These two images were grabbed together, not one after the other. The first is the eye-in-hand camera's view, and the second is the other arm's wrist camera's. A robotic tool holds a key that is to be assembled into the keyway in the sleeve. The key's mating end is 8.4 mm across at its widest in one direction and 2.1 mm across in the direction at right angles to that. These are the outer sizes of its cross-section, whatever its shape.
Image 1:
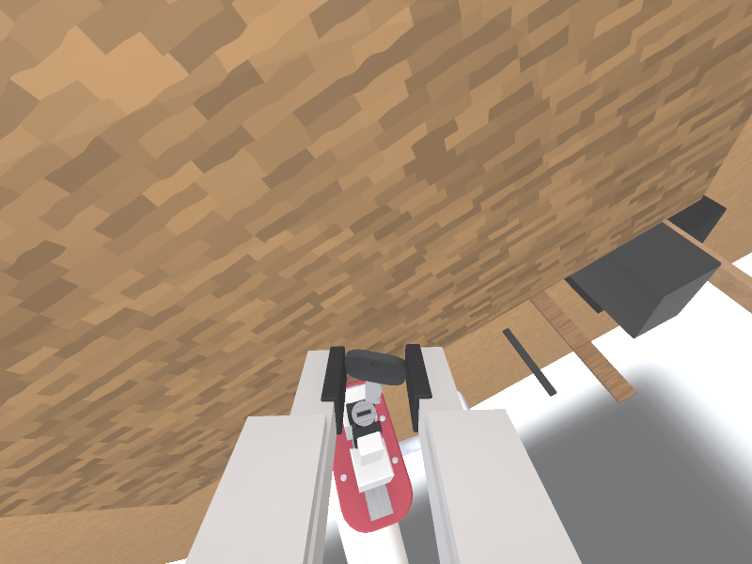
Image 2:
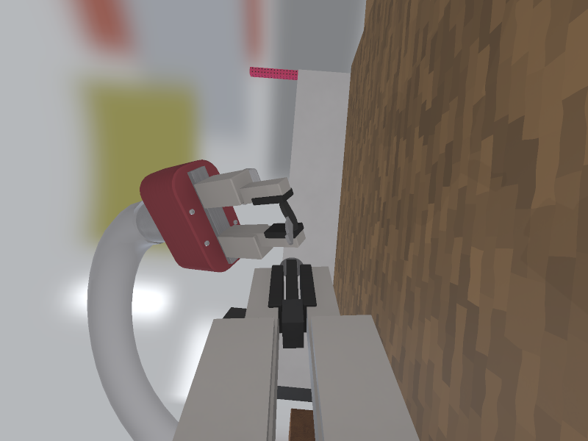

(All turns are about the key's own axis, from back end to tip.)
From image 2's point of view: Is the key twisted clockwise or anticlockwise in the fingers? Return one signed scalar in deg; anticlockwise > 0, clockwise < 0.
+12

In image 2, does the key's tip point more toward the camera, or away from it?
Toward
